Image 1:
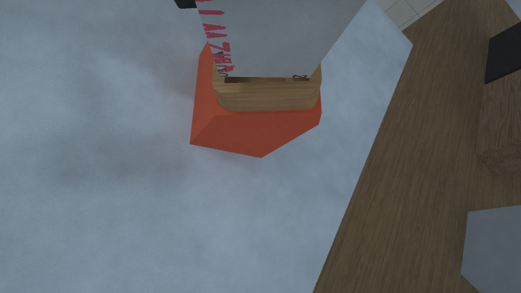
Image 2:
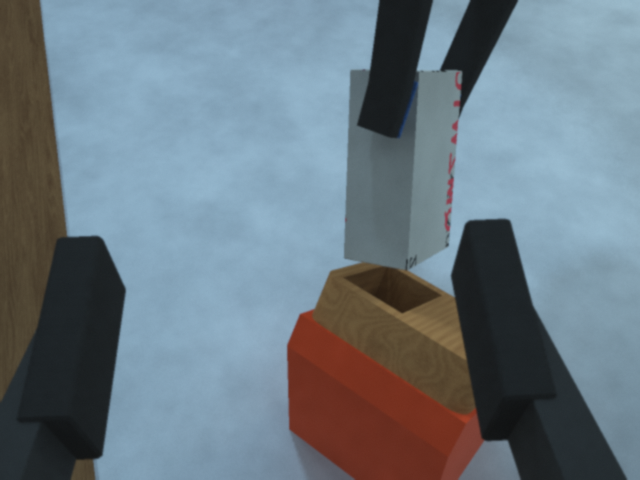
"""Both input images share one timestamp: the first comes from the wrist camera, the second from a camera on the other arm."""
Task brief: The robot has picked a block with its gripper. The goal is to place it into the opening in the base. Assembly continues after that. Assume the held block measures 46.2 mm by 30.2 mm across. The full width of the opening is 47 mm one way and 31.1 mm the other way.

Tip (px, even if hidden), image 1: [264, 48]
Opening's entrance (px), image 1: [266, 58]
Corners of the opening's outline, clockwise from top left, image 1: [227, 39], [306, 35], [309, 80], [224, 83]
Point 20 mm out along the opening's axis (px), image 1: [264, 33]
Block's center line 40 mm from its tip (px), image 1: [270, 9]
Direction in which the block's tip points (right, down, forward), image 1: [-0.04, 0.05, 1.00]
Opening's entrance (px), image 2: [394, 286]
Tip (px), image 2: [398, 252]
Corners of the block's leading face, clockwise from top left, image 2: [345, 258], [390, 237], [447, 247], [406, 270]
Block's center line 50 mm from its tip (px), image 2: [404, 141]
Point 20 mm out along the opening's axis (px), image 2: [412, 248]
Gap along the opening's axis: 14.9 mm
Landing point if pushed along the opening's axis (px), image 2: [385, 281]
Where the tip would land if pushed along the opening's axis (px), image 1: [266, 66]

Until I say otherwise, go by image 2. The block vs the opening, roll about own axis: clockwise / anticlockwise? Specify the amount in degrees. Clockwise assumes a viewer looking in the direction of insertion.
0°

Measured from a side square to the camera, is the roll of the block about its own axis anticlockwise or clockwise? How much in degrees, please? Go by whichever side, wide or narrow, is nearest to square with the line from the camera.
Clockwise, 25°

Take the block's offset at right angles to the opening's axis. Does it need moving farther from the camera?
No.
